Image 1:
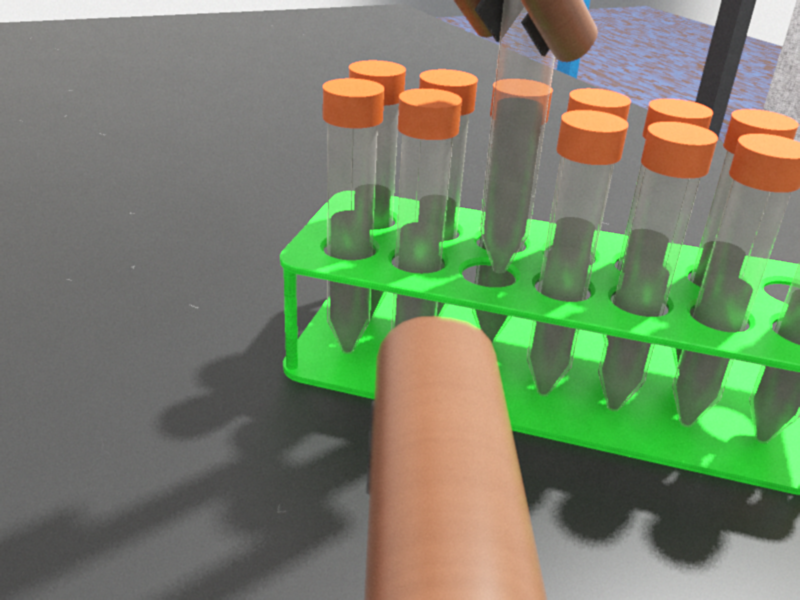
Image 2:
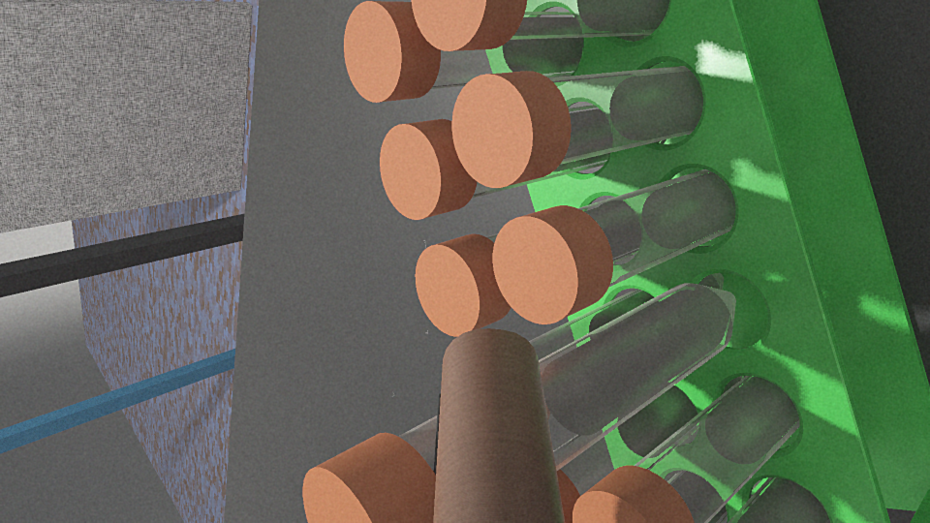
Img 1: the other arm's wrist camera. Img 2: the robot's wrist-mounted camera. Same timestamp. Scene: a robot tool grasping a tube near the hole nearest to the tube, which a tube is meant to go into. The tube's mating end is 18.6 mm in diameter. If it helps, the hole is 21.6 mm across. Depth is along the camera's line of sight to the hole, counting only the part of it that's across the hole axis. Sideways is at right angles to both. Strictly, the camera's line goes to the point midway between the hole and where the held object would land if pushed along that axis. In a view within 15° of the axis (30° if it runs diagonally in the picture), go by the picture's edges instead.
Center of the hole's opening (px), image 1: (489, 271)
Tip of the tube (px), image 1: (499, 270)
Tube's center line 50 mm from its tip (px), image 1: (515, 146)
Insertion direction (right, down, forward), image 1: [-0.05, 0.85, 0.52]
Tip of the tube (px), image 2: (727, 299)
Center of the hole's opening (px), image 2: (724, 313)
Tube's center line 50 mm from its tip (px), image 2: (616, 369)
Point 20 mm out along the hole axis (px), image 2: (687, 336)
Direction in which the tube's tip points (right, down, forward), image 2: [0.72, -0.26, 0.64]
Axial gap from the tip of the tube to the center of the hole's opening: 3.4 mm
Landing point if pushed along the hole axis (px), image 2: (733, 296)
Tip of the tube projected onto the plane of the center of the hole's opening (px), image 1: (498, 278)
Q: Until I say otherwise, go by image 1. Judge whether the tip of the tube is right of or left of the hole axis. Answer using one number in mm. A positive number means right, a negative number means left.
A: 3.8
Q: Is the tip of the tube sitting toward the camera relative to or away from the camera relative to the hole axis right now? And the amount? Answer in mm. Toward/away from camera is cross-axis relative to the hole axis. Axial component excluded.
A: Toward, 4.1 mm
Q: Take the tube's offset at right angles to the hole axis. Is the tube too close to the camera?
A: Yes.
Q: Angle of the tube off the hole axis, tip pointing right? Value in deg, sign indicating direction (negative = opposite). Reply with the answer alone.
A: 1
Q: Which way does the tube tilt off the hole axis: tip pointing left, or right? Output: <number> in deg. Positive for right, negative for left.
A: 1
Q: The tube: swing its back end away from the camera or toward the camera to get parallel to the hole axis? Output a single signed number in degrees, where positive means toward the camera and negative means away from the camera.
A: 0
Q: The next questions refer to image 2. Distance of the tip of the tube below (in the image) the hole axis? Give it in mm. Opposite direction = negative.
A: -2.5
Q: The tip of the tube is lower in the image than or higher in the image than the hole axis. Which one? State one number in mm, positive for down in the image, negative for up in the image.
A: -2.5
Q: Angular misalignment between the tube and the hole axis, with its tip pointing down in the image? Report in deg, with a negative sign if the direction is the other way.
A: 0
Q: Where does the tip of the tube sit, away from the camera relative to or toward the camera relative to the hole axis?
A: Toward
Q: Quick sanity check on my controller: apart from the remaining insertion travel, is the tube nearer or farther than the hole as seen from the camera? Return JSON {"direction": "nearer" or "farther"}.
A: {"direction": "nearer"}
